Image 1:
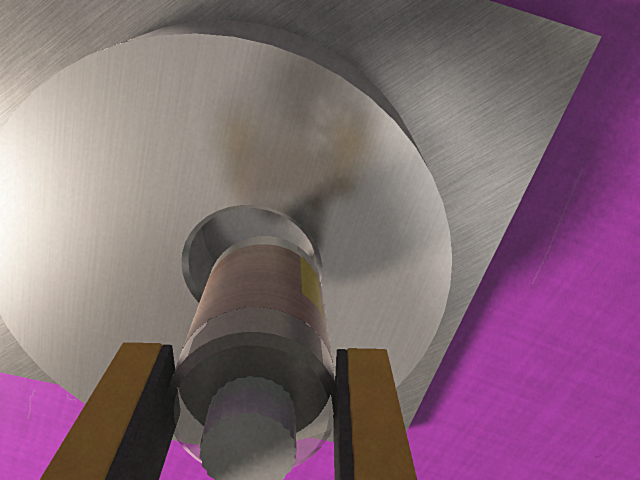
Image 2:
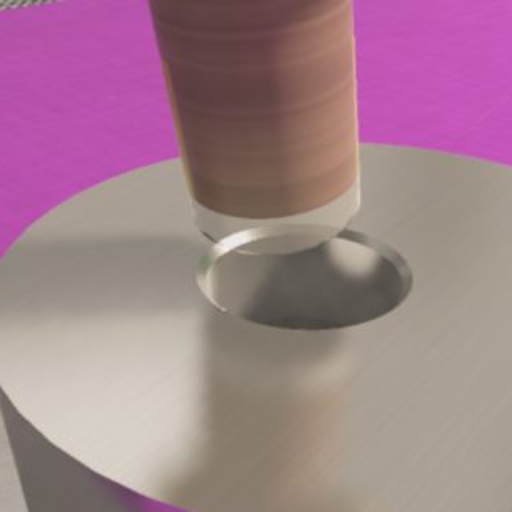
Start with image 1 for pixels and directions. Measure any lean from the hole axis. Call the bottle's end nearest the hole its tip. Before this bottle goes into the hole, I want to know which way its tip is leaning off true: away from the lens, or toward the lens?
Away from the lens

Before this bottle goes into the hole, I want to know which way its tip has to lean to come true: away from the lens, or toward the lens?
Toward the lens

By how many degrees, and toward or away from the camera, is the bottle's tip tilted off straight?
9 degrees, away from the camera.

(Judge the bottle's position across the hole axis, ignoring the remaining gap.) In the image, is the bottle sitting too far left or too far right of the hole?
Right

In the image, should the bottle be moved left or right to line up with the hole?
Left

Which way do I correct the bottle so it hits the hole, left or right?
left

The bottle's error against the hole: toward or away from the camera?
Toward

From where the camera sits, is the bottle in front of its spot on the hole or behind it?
in front

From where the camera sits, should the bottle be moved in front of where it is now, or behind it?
behind
